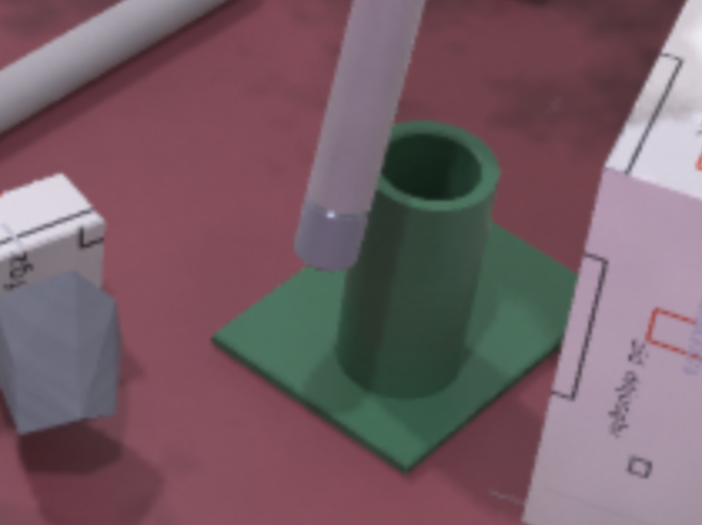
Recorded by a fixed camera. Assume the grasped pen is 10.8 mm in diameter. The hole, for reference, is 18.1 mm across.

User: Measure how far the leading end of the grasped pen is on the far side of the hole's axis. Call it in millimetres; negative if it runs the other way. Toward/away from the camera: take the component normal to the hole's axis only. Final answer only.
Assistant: -30.3

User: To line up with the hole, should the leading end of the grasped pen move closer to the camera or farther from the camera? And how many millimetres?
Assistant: farther, 30.3 mm

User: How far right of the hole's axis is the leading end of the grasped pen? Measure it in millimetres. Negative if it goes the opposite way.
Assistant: -15.5

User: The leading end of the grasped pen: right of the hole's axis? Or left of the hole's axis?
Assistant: left

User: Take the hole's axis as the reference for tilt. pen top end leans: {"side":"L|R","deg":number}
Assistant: {"side":"R","deg":5}

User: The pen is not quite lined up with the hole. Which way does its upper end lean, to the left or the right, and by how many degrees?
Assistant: To the right, 5°

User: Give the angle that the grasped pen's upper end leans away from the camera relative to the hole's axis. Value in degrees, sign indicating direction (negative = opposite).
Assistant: 10

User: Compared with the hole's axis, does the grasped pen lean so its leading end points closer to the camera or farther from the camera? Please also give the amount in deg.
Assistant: closer, 10°

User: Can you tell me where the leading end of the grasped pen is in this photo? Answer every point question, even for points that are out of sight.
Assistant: x=324, y=256

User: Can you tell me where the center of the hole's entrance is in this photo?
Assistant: x=431, y=164

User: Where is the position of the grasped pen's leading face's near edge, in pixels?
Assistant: x=321, y=270

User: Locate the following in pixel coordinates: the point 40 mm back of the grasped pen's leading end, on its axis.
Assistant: x=377, y=47

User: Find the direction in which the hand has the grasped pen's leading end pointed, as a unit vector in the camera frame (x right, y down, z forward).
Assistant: [-0.19, 0.80, 0.56]

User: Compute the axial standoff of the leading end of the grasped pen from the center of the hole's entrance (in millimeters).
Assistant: 2.2 mm

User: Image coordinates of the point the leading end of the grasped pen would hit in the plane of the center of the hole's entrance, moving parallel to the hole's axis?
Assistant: x=322, y=266
